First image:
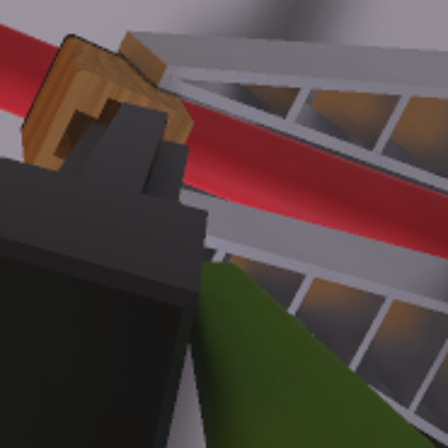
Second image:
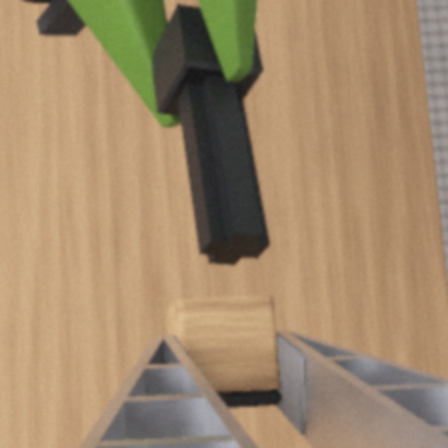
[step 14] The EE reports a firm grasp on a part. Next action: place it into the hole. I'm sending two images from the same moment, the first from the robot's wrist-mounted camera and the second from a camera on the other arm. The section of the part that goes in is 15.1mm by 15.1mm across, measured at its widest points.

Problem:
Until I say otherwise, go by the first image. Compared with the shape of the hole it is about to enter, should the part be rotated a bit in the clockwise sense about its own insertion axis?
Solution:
Yes
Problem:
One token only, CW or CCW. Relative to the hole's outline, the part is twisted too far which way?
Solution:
CCW
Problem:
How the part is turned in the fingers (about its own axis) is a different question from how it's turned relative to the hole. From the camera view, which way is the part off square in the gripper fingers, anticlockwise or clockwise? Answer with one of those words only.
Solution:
clockwise
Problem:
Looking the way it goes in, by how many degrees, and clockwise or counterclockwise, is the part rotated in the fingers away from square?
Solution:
It's rotated 11.3° clockwise away from square.
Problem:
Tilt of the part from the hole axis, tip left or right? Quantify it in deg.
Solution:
Right, 12.6 degrees
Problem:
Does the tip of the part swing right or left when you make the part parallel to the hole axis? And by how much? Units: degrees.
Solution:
Left, 12.6 degrees
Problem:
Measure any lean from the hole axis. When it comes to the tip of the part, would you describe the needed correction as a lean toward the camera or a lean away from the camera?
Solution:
Toward
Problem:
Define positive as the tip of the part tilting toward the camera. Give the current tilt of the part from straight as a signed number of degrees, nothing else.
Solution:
-12.1
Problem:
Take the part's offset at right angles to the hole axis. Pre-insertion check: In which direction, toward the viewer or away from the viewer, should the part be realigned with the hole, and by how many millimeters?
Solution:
Away from the viewer, 3 mm
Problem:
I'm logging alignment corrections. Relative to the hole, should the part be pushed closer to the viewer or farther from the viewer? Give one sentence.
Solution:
It should be pushed farther from the viewer.
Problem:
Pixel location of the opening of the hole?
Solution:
(109, 152)
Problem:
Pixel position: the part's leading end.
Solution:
(135, 156)
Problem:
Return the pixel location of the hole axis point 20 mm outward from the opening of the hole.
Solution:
(128, 206)
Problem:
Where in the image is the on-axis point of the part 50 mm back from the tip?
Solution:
(75, 300)
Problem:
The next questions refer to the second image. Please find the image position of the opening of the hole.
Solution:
(217, 303)
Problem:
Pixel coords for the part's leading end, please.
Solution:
(234, 249)
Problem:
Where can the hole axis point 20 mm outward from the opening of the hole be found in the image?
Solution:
(211, 219)
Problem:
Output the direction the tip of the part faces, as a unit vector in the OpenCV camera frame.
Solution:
[0.06, 0.89, -0.45]
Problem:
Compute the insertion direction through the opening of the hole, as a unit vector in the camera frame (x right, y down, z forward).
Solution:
[0.04, 0.99, -0.16]
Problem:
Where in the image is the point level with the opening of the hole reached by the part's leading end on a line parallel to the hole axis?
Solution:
(238, 302)
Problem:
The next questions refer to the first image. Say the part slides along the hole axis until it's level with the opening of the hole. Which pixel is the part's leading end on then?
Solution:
(123, 125)
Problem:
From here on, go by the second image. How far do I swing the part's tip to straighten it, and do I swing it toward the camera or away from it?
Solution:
16.9°, away from the camera
